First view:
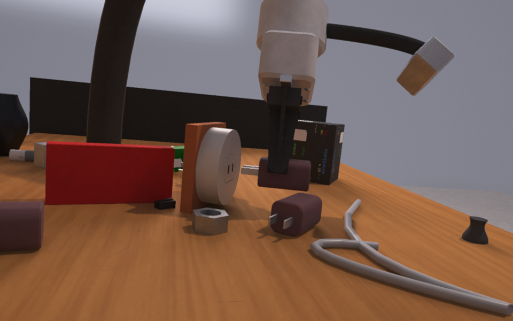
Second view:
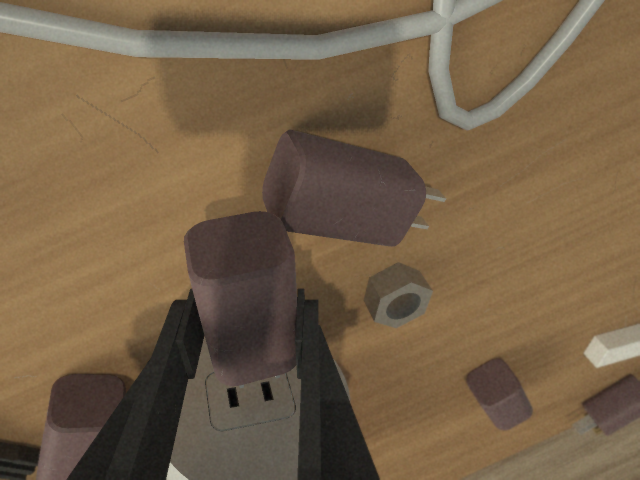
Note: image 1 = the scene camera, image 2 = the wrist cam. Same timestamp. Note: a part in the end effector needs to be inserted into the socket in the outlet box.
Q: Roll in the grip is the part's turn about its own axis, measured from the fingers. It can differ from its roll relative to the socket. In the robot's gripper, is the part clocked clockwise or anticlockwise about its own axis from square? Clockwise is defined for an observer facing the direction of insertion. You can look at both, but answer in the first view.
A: anticlockwise
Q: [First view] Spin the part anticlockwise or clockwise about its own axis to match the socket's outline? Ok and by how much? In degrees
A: 1° clockwise
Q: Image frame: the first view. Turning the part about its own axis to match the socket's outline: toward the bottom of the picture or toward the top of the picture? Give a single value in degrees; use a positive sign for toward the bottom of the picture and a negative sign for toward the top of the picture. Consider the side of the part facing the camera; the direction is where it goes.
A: -1
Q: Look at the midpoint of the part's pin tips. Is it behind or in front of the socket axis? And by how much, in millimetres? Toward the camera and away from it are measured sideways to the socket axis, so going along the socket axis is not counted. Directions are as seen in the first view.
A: 2 mm in front
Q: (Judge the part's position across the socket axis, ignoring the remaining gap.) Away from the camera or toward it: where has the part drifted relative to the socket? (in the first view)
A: Toward it
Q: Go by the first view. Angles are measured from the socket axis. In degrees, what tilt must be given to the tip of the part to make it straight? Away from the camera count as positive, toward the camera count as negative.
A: +8°
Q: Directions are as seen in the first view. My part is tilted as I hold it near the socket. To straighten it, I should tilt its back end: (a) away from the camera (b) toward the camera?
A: b
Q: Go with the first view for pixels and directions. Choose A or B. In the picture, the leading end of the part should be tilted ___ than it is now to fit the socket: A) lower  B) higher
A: B
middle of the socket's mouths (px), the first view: [230, 168]
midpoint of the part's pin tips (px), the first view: [242, 169]
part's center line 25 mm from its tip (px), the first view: [268, 172]
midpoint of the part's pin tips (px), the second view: [258, 375]
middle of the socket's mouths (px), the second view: [250, 394]
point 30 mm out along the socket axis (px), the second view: [254, 341]
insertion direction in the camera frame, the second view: [-0.14, 0.78, 0.61]
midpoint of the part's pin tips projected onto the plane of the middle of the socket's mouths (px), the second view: [256, 395]
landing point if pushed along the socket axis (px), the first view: [230, 167]
